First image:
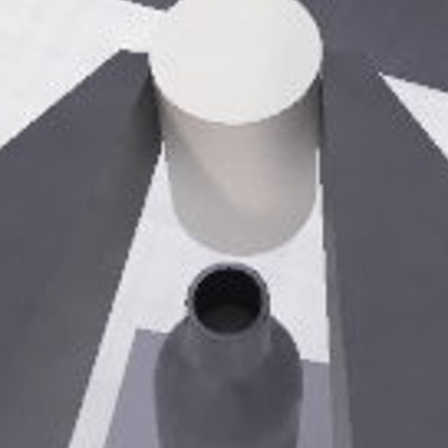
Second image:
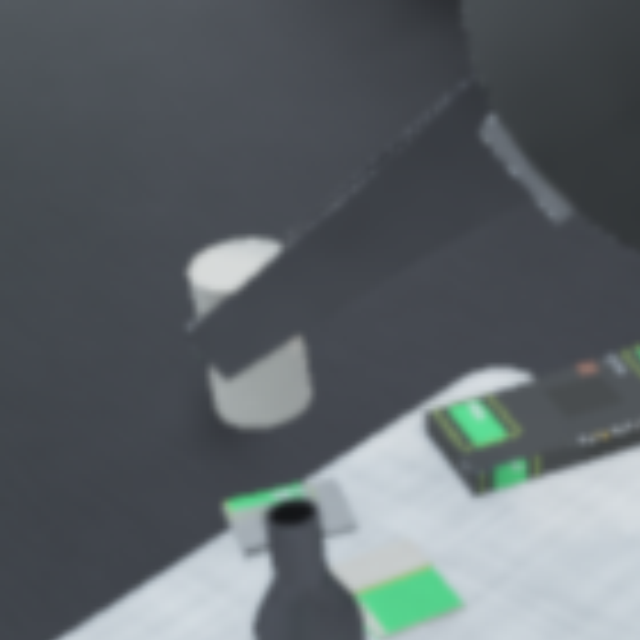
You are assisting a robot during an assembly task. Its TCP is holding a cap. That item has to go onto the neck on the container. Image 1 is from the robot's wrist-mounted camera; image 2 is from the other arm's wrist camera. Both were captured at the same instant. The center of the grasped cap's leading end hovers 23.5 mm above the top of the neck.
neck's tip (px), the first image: (227, 300)
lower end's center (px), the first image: (244, 189)
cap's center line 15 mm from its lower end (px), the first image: (240, 122)
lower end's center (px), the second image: (264, 400)
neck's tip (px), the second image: (291, 512)
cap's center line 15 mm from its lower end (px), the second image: (251, 331)
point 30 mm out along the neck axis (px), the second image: (271, 378)
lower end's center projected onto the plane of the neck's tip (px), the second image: (280, 503)
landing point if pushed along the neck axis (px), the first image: (243, 275)
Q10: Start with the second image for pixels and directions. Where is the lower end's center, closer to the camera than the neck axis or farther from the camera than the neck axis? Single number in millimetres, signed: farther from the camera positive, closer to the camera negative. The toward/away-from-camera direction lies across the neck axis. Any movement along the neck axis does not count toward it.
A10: 3.6
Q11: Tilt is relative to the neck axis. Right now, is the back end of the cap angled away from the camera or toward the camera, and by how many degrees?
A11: Toward the camera, 2 degrees
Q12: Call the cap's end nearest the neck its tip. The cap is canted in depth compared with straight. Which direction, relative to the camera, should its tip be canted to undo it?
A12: Toward the camera
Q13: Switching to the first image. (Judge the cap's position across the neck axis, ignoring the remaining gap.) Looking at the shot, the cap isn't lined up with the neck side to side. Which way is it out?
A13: Right
